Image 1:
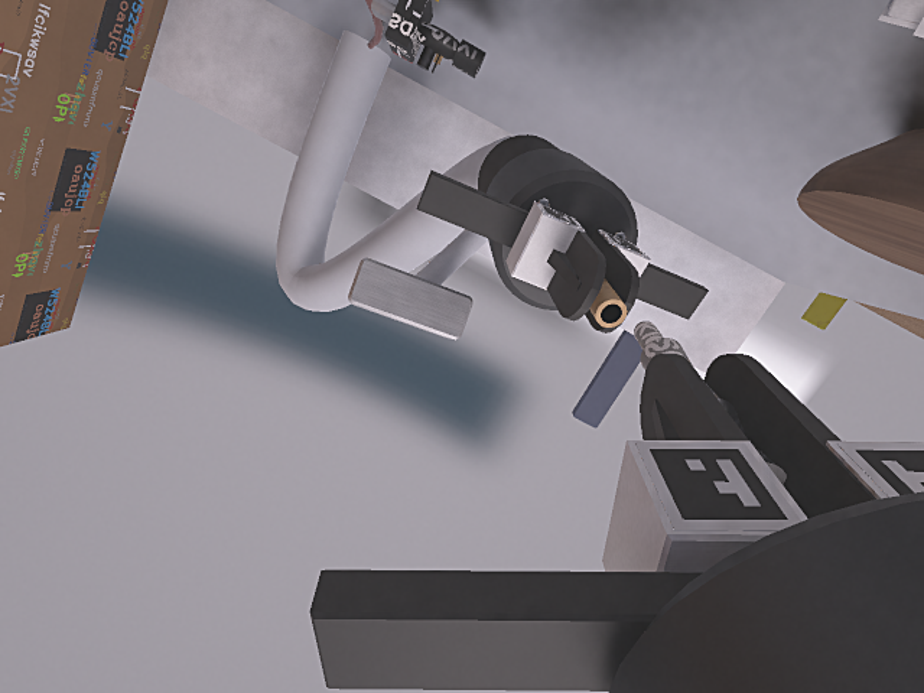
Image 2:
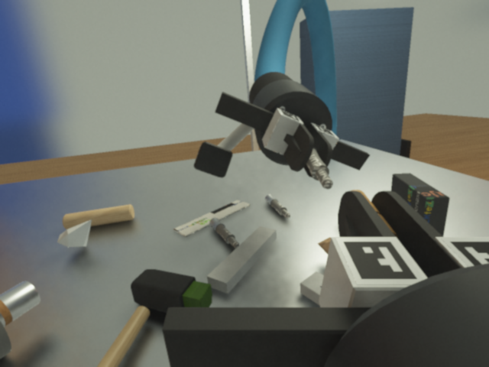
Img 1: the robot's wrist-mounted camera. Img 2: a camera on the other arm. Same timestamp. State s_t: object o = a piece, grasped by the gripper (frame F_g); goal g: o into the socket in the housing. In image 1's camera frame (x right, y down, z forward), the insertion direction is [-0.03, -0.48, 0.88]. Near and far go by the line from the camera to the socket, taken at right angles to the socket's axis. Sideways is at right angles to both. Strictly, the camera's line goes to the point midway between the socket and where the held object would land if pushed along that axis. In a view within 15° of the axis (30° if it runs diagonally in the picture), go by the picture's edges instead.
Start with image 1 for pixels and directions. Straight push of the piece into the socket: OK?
No. Move the piece 4.5 mm left and 5.6 mm farther from the camera. Then guide it straight in.
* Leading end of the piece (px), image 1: (642, 328)
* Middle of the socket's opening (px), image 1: (611, 313)
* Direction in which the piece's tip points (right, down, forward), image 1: [0.01, -0.48, 0.88]
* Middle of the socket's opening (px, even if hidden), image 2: (353, 199)
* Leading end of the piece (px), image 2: (328, 185)
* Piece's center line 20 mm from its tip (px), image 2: (317, 167)
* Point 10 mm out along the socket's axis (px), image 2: (345, 187)
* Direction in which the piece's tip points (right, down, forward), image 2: [0.04, 0.48, -0.88]
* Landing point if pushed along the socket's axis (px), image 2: (344, 212)
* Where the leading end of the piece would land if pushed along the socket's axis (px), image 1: (614, 291)

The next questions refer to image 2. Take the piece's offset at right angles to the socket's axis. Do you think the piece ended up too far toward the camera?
No

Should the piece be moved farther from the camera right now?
No

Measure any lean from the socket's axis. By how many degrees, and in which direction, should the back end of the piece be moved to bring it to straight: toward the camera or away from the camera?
2°, away from the camera

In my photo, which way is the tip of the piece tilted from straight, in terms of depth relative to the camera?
Away from the camera
